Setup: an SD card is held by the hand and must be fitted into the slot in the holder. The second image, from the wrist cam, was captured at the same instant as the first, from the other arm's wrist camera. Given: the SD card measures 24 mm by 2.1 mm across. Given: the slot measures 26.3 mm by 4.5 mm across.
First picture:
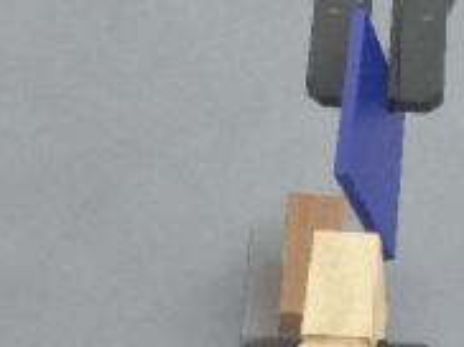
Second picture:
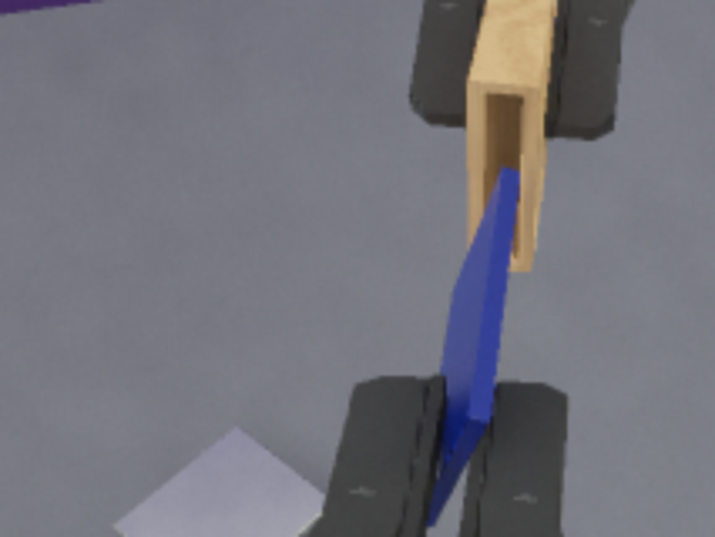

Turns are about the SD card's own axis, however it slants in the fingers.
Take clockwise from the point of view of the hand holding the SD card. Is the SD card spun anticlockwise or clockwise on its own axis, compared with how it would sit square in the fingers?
Clockwise
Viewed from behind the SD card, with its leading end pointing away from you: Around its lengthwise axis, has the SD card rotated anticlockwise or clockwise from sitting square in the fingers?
Clockwise
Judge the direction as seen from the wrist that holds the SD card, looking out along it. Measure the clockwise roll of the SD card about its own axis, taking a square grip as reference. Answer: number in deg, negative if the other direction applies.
+16.0
